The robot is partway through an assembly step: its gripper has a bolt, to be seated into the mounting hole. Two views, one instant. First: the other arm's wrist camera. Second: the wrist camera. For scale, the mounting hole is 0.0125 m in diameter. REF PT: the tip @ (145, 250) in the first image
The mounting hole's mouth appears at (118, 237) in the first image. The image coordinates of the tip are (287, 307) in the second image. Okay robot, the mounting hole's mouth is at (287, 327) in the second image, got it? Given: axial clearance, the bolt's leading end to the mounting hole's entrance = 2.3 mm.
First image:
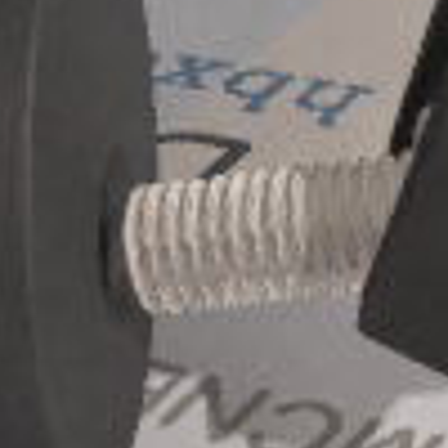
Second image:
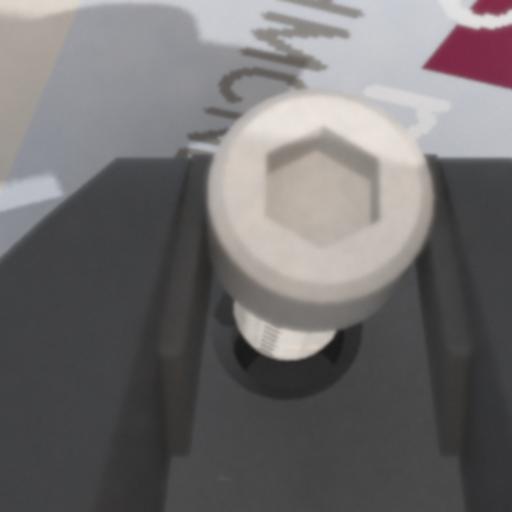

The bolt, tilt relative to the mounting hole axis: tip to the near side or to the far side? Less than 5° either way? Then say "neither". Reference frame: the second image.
far side
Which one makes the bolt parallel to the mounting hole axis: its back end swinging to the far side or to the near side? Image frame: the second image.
far side
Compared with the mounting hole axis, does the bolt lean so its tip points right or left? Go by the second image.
left
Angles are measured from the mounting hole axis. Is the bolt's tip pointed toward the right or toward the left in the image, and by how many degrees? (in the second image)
Toward the left, 5°
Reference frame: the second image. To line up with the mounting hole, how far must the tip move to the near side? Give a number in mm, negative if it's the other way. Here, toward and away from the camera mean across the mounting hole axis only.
+1.3
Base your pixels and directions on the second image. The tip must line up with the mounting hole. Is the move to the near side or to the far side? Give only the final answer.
near side
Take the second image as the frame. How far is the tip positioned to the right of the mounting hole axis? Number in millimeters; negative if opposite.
+0.2
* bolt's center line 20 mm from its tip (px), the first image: (361, 224)
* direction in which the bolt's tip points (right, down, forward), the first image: [-0.90, 0.12, 0.42]
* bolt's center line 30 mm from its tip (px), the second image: (313, 219)
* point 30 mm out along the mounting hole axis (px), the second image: (278, 189)
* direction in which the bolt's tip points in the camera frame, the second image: [-0.09, 0.42, 0.90]
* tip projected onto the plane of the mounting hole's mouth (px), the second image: (288, 316)
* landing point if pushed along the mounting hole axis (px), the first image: (119, 250)
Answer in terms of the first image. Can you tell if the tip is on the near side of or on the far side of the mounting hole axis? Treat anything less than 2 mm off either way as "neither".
neither
